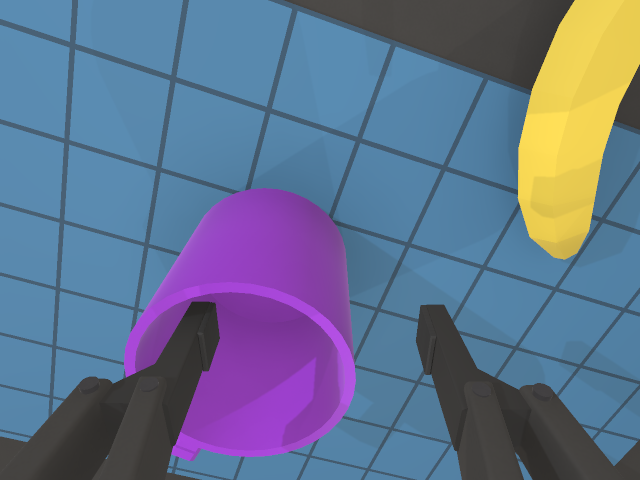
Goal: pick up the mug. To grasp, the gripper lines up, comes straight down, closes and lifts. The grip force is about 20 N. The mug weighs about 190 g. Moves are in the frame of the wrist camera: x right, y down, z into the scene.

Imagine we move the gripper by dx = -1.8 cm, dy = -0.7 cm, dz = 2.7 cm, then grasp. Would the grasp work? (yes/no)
no

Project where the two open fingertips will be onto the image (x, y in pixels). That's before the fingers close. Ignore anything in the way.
(189, 291) and (358, 293)

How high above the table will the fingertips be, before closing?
4.0 cm

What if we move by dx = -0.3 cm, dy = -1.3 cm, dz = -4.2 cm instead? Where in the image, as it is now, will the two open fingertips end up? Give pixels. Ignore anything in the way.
(166, 298) and (444, 301)

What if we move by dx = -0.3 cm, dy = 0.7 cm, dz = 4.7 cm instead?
(235, 316) and (387, 318)
